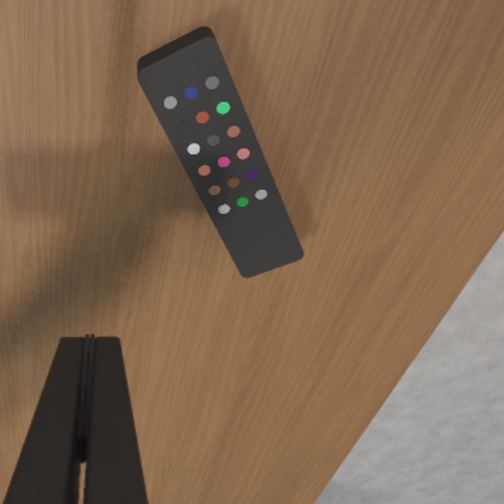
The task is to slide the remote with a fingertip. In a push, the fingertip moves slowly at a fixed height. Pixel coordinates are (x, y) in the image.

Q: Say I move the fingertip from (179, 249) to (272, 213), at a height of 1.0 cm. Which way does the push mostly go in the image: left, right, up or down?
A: right

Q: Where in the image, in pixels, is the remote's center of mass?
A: (228, 169)

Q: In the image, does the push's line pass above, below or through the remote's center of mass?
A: Below it

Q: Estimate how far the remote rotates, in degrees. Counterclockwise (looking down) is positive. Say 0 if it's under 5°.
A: 26
